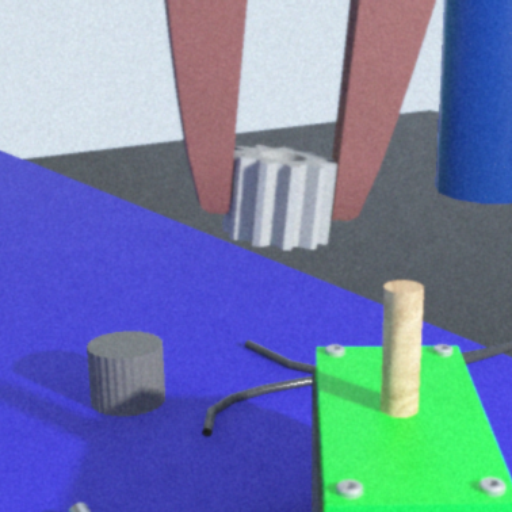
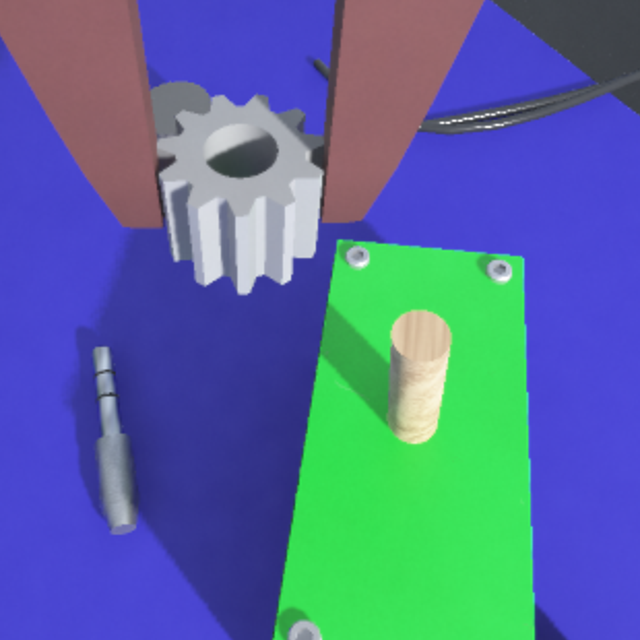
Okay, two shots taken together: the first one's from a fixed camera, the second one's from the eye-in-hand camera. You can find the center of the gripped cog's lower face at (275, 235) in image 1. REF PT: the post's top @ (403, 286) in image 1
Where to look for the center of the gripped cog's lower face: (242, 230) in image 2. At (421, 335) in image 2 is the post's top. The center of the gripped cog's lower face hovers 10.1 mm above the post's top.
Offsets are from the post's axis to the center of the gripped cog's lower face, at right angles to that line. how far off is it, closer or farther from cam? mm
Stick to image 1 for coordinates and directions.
farther, 9.7 mm

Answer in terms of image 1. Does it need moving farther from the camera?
No.

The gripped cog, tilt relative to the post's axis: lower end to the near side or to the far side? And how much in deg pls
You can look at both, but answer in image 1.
2° to the near side

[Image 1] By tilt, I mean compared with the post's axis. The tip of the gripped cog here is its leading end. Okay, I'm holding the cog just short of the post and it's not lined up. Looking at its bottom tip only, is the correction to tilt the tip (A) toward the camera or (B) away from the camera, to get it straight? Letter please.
B

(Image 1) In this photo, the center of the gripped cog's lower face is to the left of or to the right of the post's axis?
Left

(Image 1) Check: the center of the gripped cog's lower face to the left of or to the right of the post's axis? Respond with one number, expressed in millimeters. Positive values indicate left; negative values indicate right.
33.0

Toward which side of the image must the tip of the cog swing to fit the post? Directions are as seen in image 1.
Right

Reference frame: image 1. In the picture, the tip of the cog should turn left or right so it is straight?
right
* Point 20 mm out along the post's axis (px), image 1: (406, 210)
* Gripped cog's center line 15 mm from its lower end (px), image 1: (281, 178)
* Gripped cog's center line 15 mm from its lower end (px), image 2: (241, 173)
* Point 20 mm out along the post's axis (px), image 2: (428, 268)
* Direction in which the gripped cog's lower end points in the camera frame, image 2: [0.01, 0.66, 0.75]
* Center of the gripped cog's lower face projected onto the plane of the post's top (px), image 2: (249, 262)
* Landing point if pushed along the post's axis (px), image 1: (275, 272)

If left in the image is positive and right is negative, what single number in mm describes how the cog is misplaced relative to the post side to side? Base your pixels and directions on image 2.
+29.7 mm

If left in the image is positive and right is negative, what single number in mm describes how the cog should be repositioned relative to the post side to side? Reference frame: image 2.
-29.7 mm

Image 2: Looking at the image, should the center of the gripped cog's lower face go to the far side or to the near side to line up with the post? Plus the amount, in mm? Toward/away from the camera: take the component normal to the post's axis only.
17.3 mm to the near side
